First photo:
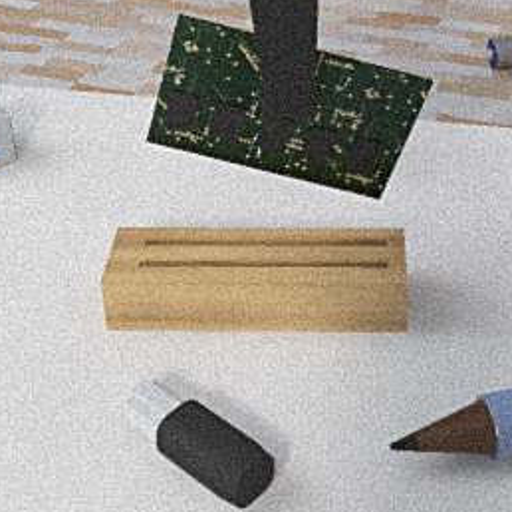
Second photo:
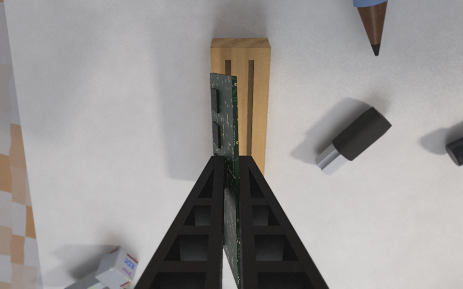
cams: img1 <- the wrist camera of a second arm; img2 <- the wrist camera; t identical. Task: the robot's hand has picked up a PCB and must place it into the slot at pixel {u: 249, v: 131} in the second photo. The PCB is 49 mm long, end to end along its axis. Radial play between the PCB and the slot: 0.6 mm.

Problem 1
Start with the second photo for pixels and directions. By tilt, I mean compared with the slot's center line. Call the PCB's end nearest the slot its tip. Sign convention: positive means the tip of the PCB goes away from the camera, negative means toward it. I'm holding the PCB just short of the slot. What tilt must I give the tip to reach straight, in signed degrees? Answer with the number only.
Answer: -18
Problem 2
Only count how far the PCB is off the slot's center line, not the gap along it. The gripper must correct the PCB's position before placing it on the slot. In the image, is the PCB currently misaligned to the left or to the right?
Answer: To the left
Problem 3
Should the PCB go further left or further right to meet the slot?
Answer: right
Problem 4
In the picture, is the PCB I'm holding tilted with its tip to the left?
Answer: Yes
